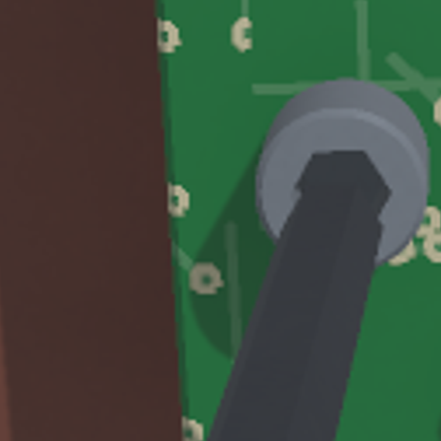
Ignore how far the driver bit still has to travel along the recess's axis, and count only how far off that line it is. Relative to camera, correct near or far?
Far
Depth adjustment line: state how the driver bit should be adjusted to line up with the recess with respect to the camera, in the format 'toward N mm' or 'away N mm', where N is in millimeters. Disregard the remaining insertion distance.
away 0.8 mm
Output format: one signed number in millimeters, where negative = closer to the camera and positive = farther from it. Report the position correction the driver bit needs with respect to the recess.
0.8
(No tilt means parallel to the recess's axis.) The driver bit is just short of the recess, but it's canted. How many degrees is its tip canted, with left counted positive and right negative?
-2°
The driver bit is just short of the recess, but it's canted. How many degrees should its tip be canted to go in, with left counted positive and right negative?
+2°
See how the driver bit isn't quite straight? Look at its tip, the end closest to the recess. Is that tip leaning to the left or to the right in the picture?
Right
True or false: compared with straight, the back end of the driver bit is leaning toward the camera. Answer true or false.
false
